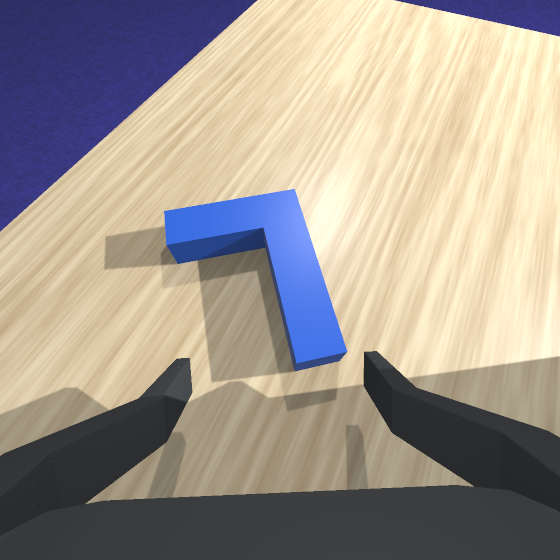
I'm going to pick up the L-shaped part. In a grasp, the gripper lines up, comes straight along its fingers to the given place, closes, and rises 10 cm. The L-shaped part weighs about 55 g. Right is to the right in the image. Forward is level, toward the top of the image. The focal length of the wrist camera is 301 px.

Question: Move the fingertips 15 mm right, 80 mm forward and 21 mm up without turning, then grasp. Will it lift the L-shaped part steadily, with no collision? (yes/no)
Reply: no

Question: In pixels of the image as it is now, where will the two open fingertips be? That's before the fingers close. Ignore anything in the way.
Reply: (235, 182) and (386, 178)

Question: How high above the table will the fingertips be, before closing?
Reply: 45 mm

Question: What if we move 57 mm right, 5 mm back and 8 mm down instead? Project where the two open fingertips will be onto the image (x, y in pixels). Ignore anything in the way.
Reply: (333, 392) and (497, 386)
